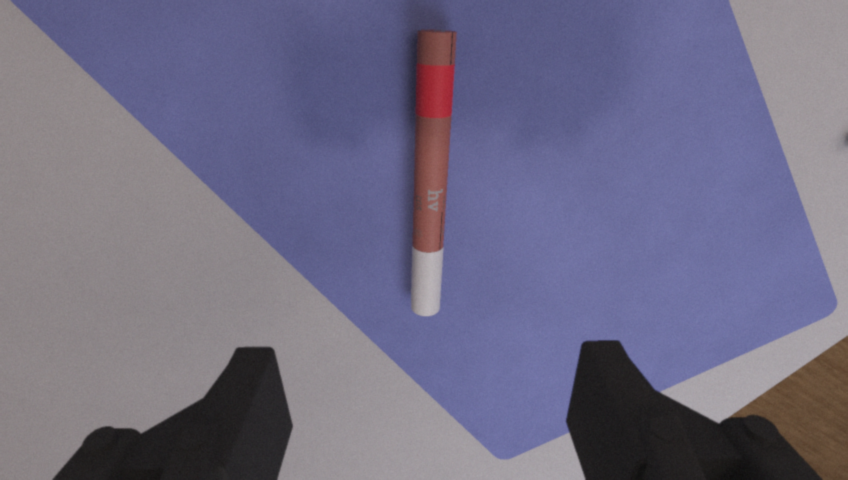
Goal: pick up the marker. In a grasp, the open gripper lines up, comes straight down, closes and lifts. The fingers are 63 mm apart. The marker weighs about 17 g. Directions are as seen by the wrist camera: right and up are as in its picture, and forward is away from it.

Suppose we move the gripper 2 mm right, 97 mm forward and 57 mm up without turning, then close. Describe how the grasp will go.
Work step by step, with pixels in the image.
Open fingertips: [359, 185] and [502, 182]
Their height above the table: 25 mm
Way in: clear.
Between the pads: nothing. They close 9 mm short of it.
Answer: The fingers miss it, and close on air.

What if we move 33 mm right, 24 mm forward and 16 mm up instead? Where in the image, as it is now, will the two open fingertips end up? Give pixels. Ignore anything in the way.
[433, 300] and [664, 296]
